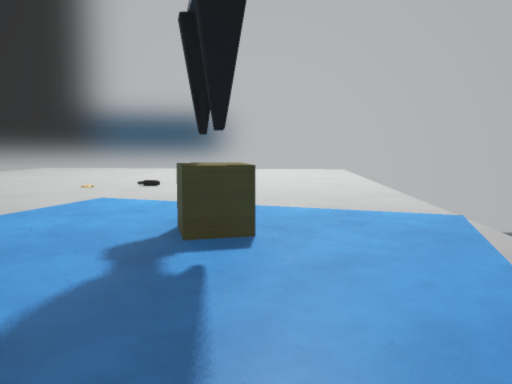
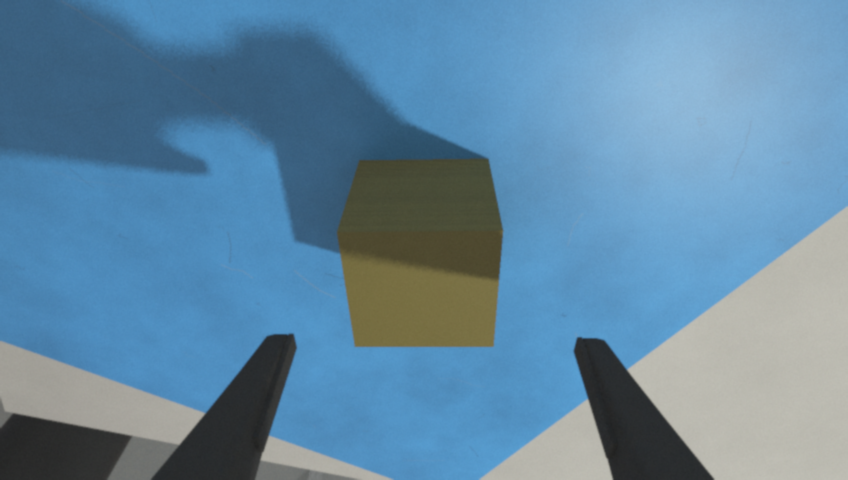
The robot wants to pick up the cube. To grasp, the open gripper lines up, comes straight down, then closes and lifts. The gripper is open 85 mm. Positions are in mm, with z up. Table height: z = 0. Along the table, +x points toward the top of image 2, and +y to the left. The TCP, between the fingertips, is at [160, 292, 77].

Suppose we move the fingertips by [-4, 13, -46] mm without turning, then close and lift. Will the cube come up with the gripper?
Yes

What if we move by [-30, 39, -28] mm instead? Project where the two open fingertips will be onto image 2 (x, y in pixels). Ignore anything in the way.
[227, 339] and [443, 342]

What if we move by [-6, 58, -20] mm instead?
[148, 307] and [389, 310]

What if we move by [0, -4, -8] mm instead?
[313, 320] and [580, 323]
